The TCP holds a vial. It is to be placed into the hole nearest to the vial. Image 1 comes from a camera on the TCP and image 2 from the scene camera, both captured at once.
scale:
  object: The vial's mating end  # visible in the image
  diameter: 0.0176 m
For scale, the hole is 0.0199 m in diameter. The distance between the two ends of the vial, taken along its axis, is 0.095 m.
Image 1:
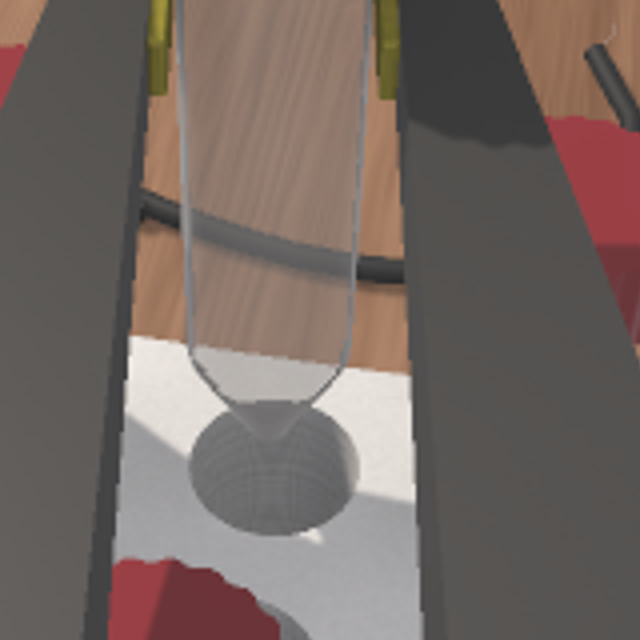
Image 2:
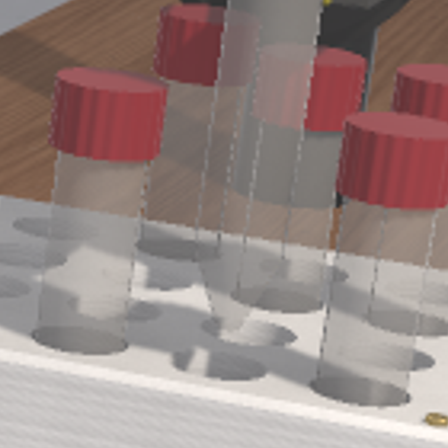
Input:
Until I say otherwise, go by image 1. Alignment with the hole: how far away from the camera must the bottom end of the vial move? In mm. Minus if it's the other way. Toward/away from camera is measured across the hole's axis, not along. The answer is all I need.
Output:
-0.5
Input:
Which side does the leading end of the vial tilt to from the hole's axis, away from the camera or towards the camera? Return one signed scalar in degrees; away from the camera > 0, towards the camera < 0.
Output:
0
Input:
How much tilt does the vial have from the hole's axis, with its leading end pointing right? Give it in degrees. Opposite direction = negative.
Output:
0
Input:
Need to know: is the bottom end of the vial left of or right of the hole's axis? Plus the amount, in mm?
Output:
left, 0.8 mm
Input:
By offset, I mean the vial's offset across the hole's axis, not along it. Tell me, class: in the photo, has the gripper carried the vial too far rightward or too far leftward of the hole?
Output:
It has carried it too far leftward.
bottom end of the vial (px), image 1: (267,425)
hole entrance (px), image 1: (274,466)
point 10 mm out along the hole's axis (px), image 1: (275,417)
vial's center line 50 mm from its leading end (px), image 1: (272,118)
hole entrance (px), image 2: (217,365)
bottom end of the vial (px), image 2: (227,328)
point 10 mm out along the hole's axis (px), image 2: (224,316)
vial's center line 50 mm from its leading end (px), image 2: (264,76)
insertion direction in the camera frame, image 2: [-0.08, 0.92, 0.38]
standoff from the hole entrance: 7.8 mm
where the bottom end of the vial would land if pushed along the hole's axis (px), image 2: (221,366)
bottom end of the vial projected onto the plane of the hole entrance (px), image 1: (267,462)
